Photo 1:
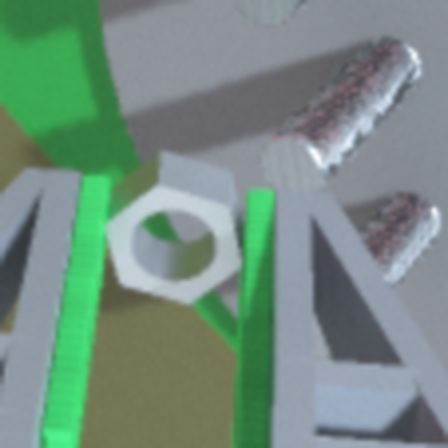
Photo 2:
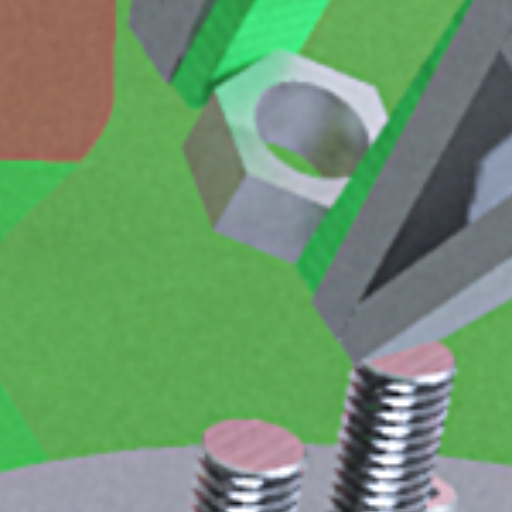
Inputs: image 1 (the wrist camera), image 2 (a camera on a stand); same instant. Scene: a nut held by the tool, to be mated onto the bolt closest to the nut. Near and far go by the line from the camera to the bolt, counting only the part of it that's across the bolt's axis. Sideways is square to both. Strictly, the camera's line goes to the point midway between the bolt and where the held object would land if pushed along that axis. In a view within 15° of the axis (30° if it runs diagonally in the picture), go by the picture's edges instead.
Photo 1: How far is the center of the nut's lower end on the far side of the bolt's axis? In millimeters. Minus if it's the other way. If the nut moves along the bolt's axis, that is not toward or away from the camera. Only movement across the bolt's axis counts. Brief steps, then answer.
Photo 1: leading end at [177, 207], bolt at [291, 168]
Photo 2: leading end at [274, 190], bolt at [254, 445]
Let g be the gap along the axis, d the offset away from photo 1's camera, and s the offset downward in photo 1
s ≈ -4.2 mm
In photo 1 it looks 8.4 mm out along the axis: 0.6 g + 0.8 d + 0.02 s = 8.4
In photo 2 it looks 13.5 mm out along the axis: 0.87 g - 0.1 d - 0.49 s = 13.5
Solving: g = 13.2 mm, d = 0.7 mm
=> 0.7

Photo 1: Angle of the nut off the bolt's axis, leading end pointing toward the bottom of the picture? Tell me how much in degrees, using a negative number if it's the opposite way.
-22

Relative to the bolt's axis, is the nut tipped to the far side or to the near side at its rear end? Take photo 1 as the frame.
Near side
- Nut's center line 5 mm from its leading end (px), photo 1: [173, 245]
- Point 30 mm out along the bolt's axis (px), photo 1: [113, 350]
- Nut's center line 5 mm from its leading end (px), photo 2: [311, 131]
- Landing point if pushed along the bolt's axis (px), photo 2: [237, 405]
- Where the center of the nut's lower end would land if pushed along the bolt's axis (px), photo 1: [252, 135]
